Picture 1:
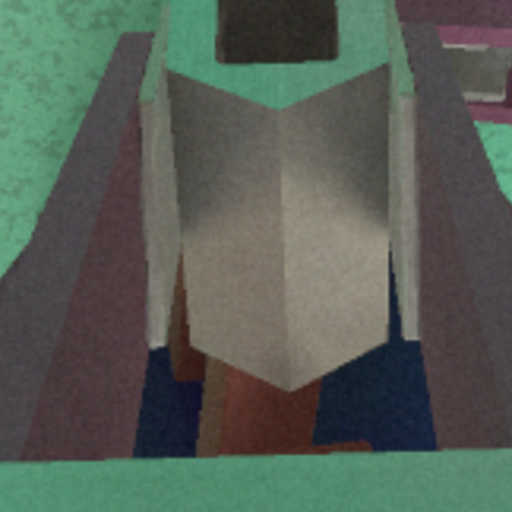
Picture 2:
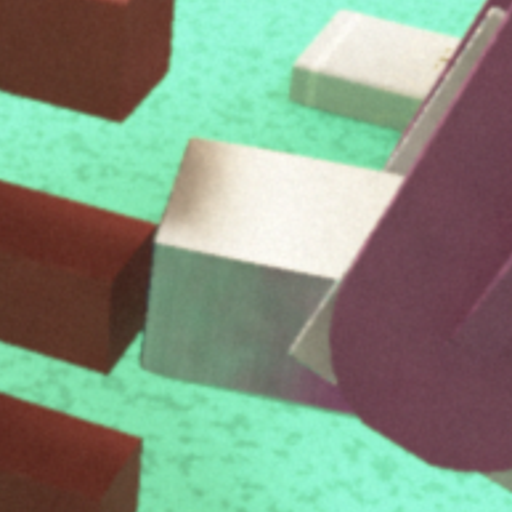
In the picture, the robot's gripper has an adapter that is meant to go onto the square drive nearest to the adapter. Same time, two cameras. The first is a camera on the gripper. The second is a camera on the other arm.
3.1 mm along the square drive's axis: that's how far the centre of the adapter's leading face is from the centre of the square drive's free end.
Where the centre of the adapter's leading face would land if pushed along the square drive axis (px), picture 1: [285, 323]
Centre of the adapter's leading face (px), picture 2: [173, 261]
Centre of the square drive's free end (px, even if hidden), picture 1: [274, 283]

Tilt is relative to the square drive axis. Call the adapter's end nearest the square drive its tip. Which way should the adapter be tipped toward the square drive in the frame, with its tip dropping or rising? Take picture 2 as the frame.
rising
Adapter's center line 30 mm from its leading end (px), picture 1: [278, 47]
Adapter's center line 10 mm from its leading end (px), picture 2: [300, 286]
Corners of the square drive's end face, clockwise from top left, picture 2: [159, 220], [152, 315], [106, 379], [111, 281]

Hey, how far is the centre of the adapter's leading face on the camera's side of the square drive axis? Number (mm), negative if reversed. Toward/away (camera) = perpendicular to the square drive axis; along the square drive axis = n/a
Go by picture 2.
3

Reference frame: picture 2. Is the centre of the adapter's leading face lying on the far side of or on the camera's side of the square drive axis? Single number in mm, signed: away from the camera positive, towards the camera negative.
-3

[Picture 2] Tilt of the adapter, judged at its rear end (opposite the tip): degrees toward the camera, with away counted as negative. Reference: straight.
-6°
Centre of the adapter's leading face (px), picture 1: [288, 299]

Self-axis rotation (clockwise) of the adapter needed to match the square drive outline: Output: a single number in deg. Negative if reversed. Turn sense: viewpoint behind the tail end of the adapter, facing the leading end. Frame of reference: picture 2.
-11
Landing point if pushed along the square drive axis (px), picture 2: [135, 250]
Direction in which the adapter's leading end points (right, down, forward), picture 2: [-0.96, -0.21, 0.17]

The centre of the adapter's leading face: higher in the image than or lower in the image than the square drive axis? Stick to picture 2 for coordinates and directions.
Higher

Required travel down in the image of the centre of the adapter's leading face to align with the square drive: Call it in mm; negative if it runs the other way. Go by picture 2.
4
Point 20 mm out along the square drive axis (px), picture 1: [296, 123]
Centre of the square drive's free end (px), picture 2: [133, 299]

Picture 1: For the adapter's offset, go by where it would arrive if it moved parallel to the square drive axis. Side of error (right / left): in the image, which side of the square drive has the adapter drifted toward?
Right

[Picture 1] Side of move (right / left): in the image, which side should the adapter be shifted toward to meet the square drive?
Left
